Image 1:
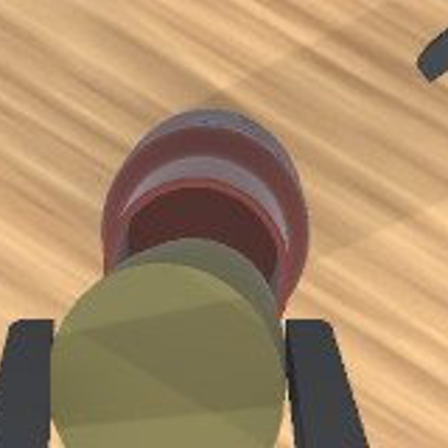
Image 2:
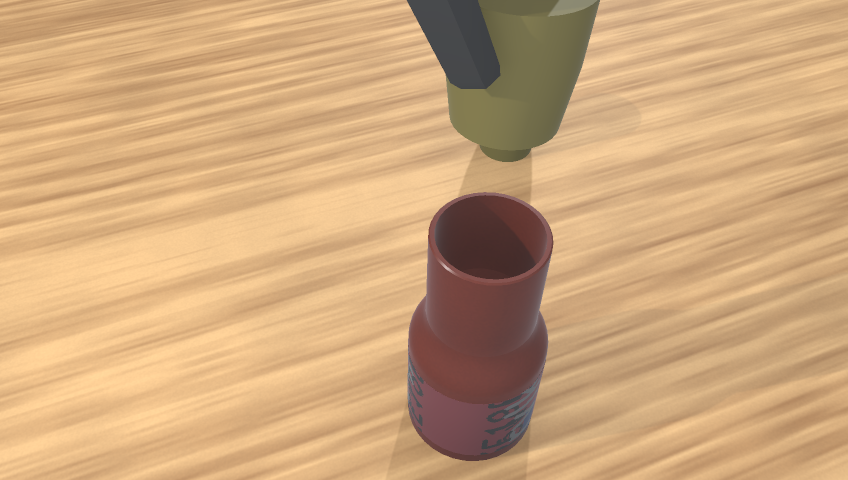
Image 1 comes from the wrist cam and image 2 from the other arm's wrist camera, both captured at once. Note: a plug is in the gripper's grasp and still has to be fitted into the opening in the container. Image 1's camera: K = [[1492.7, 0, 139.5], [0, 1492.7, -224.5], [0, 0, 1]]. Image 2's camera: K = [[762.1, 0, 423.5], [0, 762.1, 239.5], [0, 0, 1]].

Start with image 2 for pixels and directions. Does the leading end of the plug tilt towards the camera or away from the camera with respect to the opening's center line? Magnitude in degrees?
towards, 6°

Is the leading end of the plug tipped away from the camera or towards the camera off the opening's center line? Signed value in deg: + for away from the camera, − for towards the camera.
-6

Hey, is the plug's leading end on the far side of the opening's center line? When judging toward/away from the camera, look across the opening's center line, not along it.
no

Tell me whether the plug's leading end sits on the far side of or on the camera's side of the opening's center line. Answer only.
camera's side
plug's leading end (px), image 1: (196, 322)
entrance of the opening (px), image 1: (196, 274)
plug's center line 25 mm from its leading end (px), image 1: (168, 378)
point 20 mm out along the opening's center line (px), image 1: (191, 300)
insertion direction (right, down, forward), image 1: [0.07, 0.14, 0.99]
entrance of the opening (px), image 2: (490, 235)
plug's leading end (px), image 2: (504, 117)
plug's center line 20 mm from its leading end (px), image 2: (517, 23)
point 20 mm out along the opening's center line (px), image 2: (498, 172)
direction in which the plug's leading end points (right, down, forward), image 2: [-0.04, 0.73, 0.68]
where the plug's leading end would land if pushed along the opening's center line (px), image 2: (489, 239)
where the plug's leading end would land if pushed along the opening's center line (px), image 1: (204, 271)

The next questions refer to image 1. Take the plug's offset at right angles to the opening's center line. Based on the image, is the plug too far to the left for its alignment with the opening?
No
